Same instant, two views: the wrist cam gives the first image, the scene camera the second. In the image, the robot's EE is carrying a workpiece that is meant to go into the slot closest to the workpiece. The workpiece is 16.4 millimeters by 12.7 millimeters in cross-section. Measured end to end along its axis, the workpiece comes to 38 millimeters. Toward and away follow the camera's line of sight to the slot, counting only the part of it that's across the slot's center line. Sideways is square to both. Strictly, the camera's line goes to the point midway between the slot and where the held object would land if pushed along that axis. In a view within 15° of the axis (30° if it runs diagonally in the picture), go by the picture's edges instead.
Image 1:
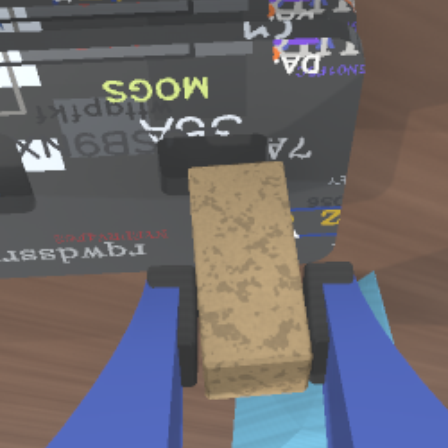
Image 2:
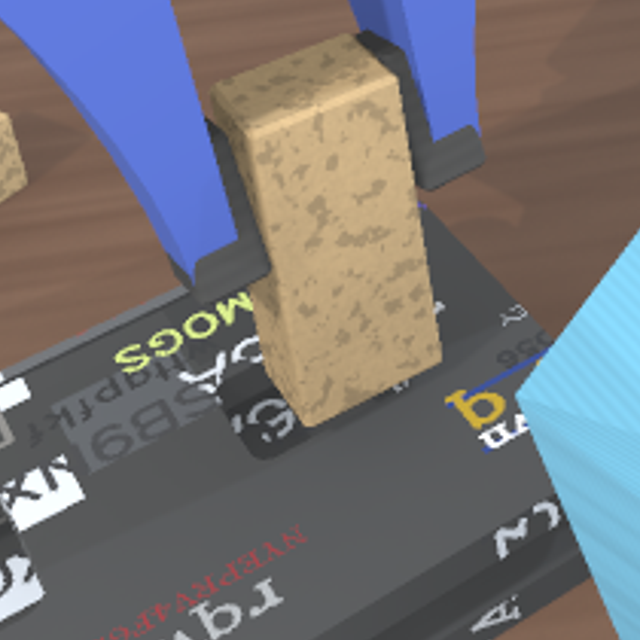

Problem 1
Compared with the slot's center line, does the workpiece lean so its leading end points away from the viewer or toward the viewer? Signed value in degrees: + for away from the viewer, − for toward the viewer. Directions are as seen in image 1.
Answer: 0
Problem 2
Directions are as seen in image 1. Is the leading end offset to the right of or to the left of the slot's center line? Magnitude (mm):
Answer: 3.8 mm right
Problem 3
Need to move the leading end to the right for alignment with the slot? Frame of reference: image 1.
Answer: no
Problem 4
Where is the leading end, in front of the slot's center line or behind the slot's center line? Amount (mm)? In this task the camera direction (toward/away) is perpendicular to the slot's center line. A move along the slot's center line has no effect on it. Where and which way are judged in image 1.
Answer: 3.2 mm behind
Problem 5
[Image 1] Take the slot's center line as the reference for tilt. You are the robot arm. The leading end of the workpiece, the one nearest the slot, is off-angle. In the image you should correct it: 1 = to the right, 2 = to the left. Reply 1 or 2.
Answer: 1
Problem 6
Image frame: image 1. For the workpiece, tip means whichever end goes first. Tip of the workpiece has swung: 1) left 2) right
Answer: 1
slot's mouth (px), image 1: (213, 166)
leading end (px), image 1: (235, 184)
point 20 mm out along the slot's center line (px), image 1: (217, 261)
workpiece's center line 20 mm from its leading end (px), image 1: (246, 280)
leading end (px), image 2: (354, 368)
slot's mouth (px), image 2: (314, 383)
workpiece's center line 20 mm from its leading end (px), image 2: (328, 222)
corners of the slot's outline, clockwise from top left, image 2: (207, 388), (364, 308), (422, 378), (259, 466)
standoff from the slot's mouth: 1.9 mm
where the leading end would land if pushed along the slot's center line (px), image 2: (357, 381)
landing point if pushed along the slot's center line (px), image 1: (235, 176)
